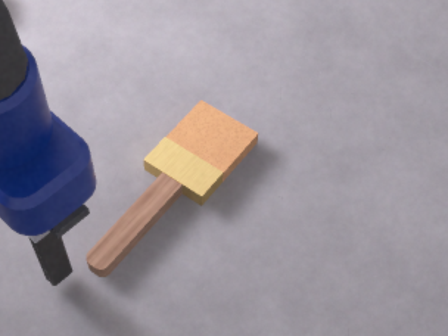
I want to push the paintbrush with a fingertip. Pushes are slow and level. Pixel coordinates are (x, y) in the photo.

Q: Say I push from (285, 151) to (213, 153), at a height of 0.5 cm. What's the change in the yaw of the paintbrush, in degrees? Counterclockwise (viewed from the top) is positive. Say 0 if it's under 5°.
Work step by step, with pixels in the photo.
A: In the photo, it goes mostly left.
The center of mass is at (178, 176).
The push's line passes above the center of mass.
Pushing left, above the center of mass, turns it counterclockwise.
Answer: 13
